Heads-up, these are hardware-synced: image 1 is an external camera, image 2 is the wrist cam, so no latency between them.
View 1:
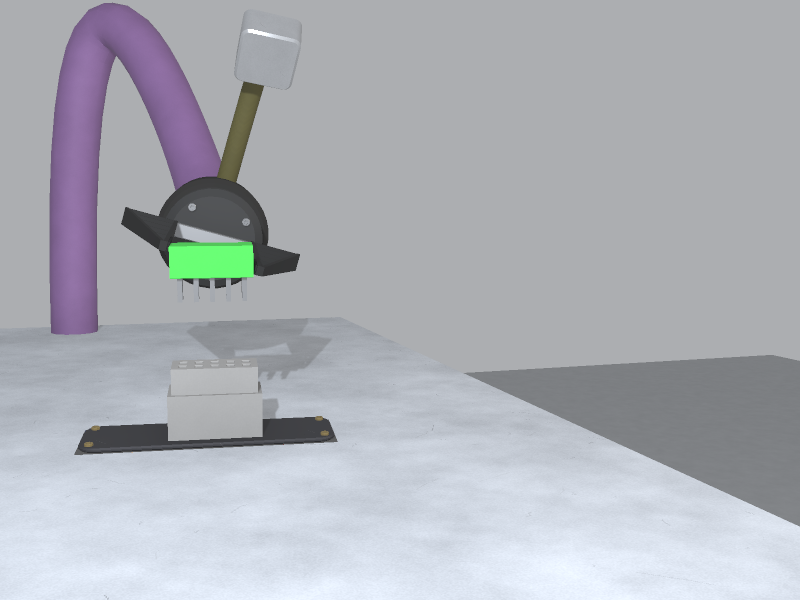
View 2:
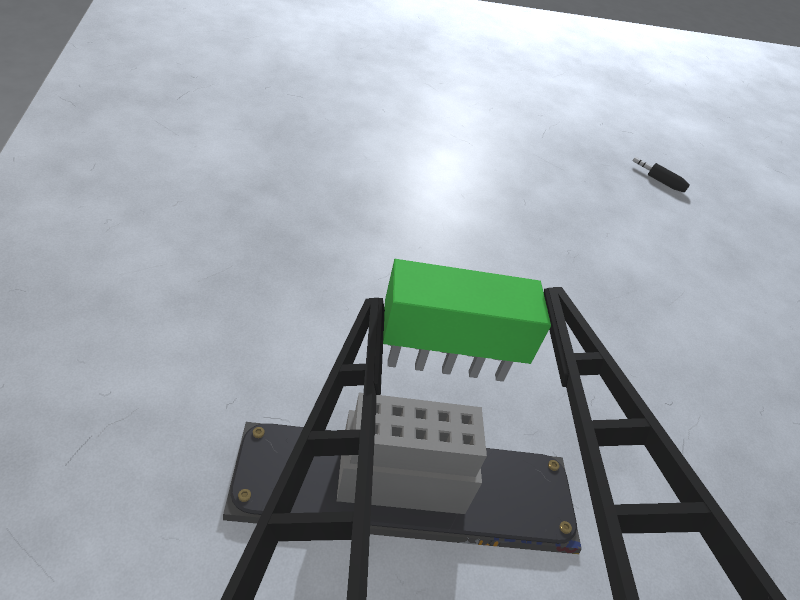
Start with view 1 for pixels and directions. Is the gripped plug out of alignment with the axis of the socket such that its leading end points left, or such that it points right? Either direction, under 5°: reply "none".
none
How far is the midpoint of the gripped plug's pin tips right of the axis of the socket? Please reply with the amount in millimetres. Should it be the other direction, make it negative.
-0.5
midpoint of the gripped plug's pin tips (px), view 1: (212, 300)
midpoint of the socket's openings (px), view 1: (214, 363)
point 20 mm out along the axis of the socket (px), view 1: (214, 325)
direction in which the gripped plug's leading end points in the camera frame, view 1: [-0.01, 0.98, 0.17]
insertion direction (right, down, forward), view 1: [-0.02, 0.98, 0.17]
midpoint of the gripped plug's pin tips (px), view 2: (445, 360)
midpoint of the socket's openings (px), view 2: (421, 423)
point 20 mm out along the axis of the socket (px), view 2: (434, 387)
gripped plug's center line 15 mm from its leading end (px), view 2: (458, 325)
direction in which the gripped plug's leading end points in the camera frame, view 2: [-0.18, 0.71, 0.69]
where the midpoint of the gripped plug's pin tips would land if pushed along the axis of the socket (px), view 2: (422, 424)
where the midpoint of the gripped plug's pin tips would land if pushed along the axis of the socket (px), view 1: (213, 363)
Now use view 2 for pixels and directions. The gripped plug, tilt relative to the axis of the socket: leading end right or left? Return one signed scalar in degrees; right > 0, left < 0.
0
